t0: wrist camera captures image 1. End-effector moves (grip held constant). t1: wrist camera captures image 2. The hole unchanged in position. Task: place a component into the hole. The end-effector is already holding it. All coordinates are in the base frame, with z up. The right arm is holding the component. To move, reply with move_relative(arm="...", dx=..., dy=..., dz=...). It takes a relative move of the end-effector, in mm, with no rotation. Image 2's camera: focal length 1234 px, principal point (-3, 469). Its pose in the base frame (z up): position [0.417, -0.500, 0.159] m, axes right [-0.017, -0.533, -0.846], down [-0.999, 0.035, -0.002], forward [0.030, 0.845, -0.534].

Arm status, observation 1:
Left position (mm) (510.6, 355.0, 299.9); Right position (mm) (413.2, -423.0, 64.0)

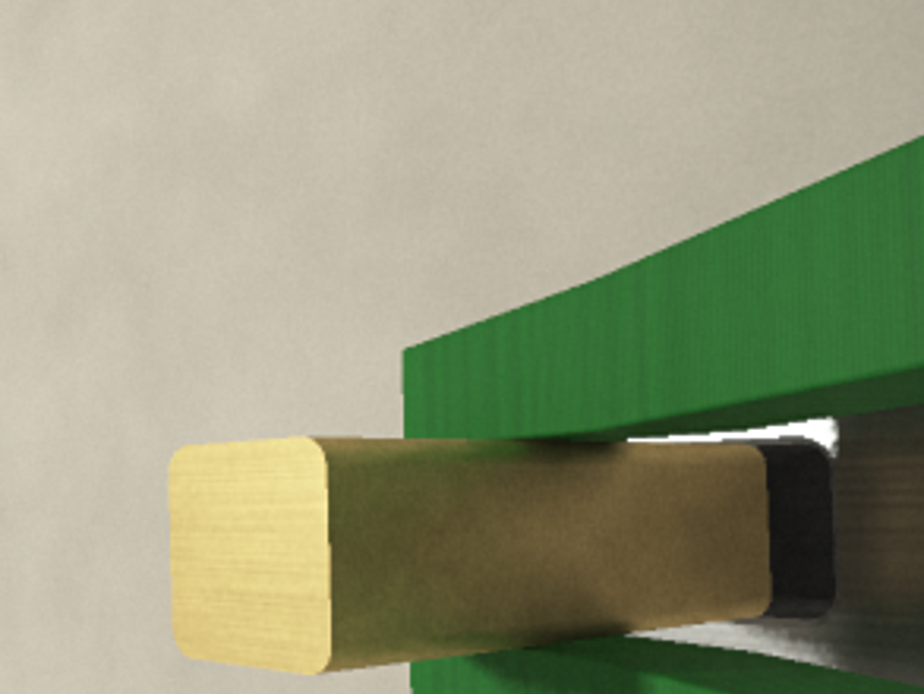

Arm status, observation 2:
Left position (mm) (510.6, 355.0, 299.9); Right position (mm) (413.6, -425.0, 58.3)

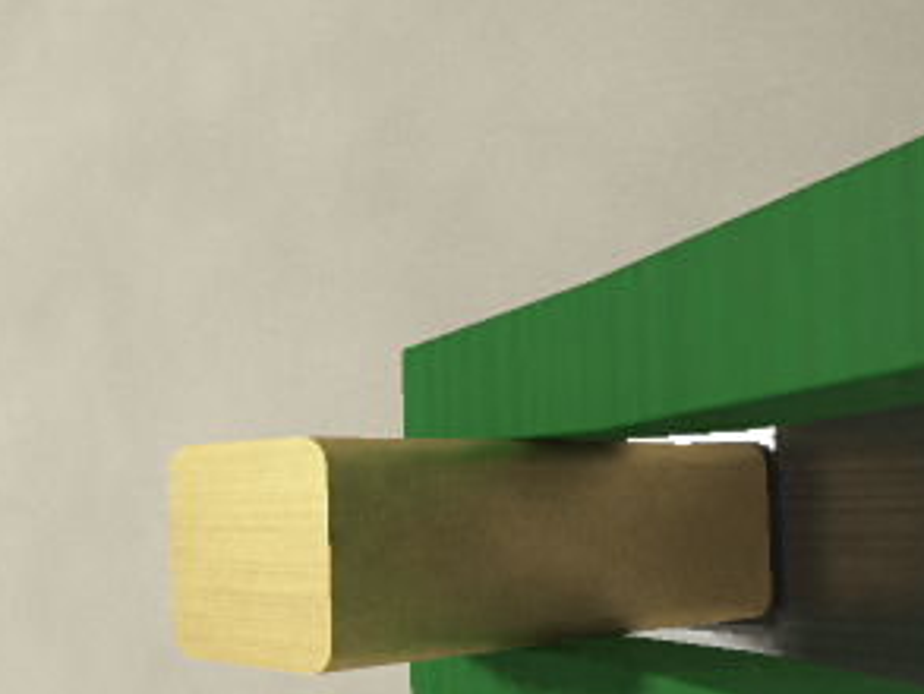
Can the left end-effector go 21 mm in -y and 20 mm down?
move_relative(arm="left", dx=0.0, dy=-21.0, dz=-20.0)
